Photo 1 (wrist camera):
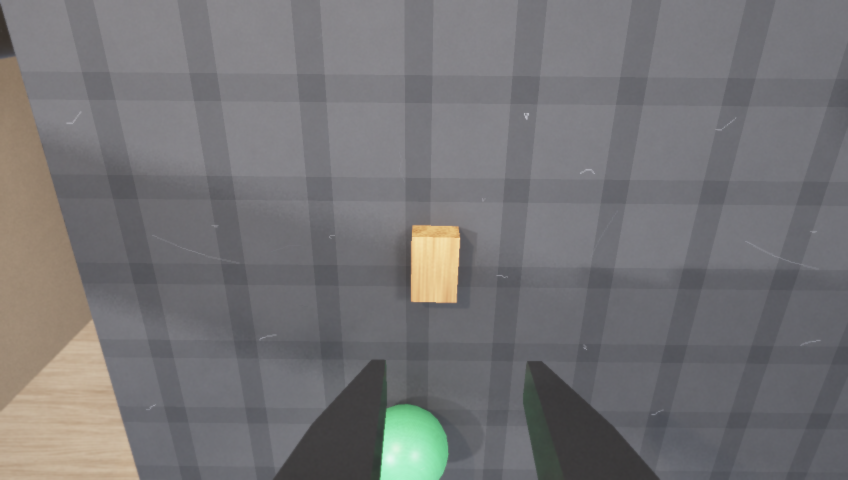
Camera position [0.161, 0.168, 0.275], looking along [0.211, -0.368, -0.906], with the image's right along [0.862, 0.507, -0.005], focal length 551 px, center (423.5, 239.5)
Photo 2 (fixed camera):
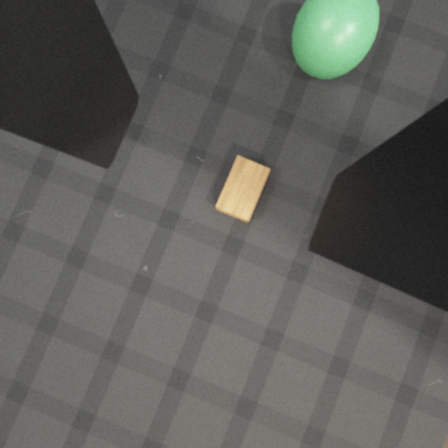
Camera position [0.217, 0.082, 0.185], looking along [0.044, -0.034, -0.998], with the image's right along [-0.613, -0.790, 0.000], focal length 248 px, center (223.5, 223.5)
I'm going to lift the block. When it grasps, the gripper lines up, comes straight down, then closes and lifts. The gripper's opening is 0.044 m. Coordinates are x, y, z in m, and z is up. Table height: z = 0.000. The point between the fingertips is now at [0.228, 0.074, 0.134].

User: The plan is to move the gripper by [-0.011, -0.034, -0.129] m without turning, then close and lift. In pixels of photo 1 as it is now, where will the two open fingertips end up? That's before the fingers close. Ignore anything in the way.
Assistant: [354, 260] and [434, 261]

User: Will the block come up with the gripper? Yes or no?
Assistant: No
